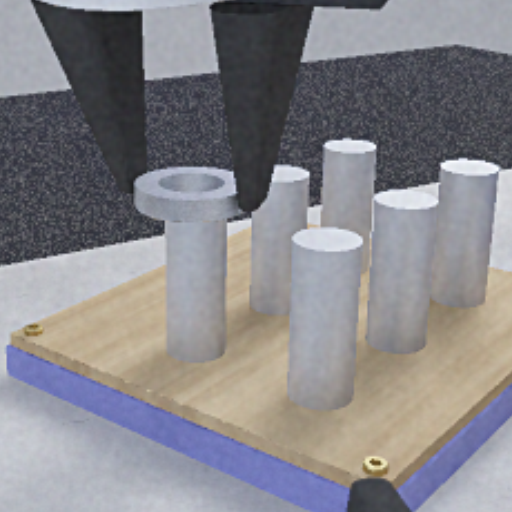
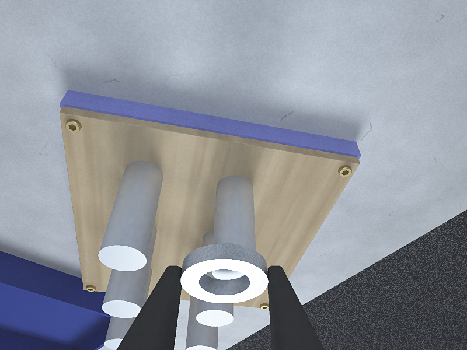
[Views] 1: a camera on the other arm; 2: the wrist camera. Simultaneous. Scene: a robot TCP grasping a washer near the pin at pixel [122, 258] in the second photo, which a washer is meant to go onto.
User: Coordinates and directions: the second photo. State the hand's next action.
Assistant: Move the washer 40 mm left and 9 mm farther from the camera. Then guide it straight on.
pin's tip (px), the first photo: [327, 239]
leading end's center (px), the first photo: [191, 204]
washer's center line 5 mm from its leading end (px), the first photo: [191, 188]
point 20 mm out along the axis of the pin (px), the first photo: [331, 168]
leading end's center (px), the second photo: [224, 267]
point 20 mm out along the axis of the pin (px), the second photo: [110, 307]
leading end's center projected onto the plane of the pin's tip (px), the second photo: [225, 257]
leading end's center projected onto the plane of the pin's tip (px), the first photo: [191, 218]
